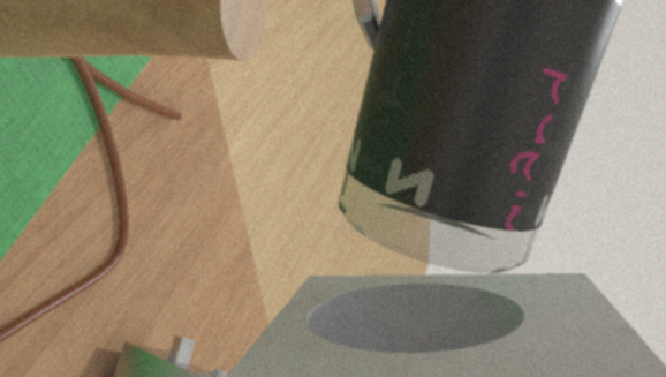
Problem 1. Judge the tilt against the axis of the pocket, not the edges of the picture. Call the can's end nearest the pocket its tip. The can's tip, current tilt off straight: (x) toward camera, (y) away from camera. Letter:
y
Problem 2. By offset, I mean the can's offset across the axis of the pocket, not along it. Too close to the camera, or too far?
Too far.
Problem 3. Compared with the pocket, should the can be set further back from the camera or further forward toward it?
Further forward
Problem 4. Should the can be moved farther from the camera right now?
No
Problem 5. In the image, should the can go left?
Yes
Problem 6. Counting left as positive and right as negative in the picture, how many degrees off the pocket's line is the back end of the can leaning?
-17°
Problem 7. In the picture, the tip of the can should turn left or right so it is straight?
right
